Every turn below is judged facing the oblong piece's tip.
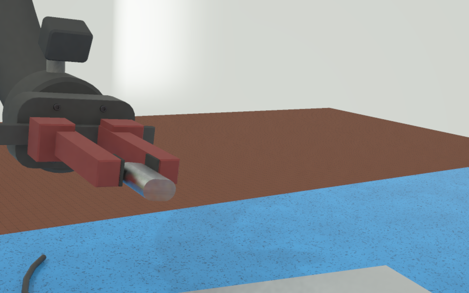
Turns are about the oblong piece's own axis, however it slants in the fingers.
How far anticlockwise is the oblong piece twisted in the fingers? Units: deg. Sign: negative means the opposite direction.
-5

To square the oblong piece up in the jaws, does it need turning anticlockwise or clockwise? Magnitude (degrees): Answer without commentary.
Anticlockwise, 5 degrees
